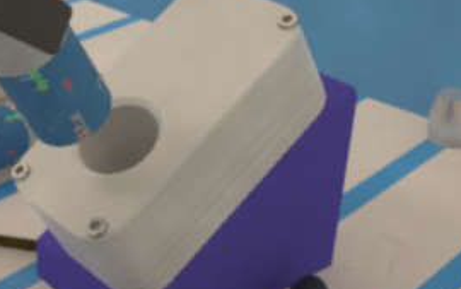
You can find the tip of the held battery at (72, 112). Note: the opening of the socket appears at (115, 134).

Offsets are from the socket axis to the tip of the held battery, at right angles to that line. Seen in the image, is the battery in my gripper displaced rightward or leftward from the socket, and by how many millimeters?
Leftward, 7.5 mm
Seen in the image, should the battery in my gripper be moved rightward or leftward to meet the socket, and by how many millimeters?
Rightward, 7.5 mm
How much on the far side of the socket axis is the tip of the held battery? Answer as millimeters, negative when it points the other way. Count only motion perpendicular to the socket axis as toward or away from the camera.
-4.5
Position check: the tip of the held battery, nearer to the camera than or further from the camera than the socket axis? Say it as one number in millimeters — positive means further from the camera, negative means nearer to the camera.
-4.5
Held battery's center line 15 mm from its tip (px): (51, 80)
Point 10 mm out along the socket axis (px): (103, 115)
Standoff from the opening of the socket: 22.2 mm
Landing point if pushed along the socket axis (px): (101, 156)
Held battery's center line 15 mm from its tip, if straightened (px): (51, 80)
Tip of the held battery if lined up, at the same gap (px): (87, 90)
